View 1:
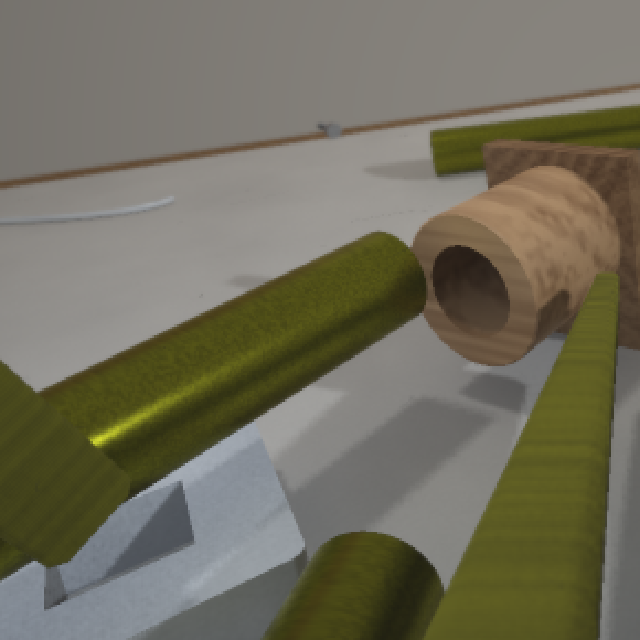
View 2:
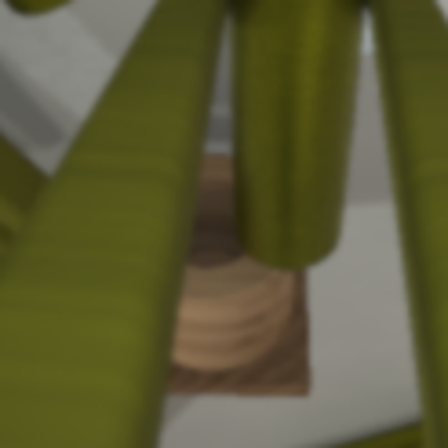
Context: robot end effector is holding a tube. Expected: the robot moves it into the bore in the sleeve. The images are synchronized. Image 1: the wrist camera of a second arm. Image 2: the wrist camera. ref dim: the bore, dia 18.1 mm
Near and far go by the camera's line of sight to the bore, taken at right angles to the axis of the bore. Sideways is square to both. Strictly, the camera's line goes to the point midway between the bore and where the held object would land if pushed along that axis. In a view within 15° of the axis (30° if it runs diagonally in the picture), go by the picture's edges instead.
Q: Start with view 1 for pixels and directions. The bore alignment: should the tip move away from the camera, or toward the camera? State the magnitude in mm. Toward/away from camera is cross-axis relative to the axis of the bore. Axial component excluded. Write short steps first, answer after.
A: View 1: tip at [390, 276], bore at [469, 291]
View 2: tip at [288, 224], bore at [205, 223]
Let g be the gap along the axis, d the offset away from view 1's camera, and s the offset downward in view 1
s ≈ -9.8 mm
In view 1 it looks 10.3 mm out along the axis: 0.76 g + 0.65 d + 0.03 s = 10.3
In view 2 it looks 13.3 mm across the axis (right is positive): 0.9 d - 0.43 s = 13.3
Solving: g = 5.3 mm, d = 10.1 mm
Final answer: 10.1 mm toward
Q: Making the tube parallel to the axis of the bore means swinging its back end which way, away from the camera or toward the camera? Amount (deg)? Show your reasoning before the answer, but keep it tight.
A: If it were straight, the tube would be seen about 53° from end-on
It's seen about 53° from end-on
Its back end leans 53 - 53 = 0°
Final answer: 0 degrees
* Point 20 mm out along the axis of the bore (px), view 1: [386, 346]
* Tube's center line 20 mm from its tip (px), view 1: [297, 327]
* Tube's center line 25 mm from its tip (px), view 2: [291, 137]
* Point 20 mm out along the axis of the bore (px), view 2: [201, 157]
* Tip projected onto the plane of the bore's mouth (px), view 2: [287, 240]
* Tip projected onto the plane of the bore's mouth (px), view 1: [411, 264]
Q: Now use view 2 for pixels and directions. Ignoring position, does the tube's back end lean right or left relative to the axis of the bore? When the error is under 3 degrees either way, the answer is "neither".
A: neither
